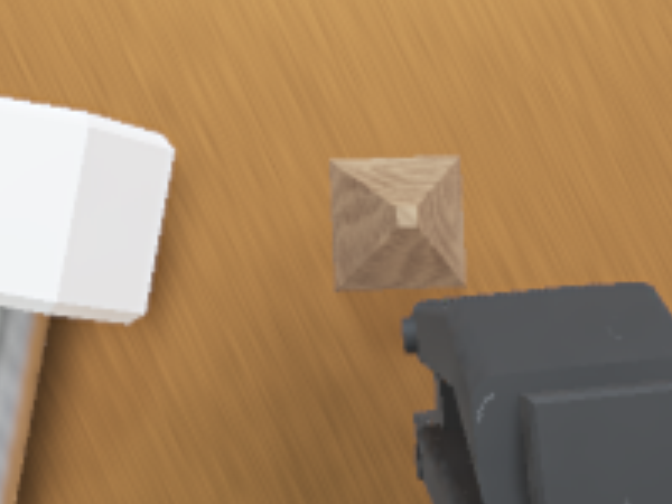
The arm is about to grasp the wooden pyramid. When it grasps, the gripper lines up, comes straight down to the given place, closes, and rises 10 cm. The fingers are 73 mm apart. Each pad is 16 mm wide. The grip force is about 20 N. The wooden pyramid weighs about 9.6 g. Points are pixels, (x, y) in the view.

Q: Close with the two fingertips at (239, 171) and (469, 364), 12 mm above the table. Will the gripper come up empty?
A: Yes
